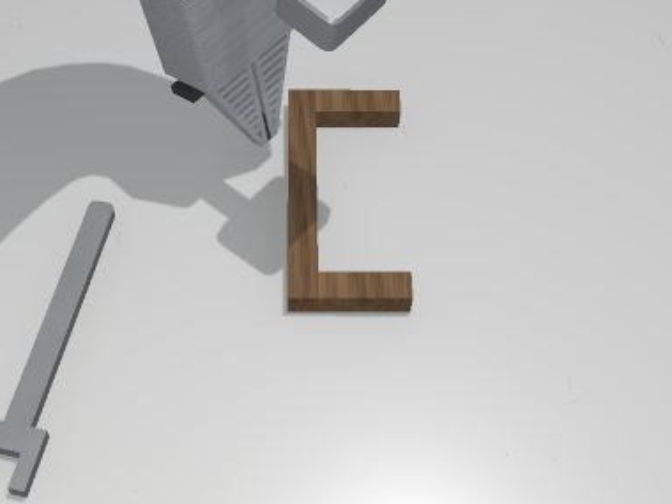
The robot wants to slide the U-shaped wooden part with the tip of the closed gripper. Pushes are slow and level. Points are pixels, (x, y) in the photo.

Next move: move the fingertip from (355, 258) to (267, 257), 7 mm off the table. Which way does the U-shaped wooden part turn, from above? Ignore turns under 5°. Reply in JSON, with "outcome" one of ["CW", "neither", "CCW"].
{"outcome": "CW"}
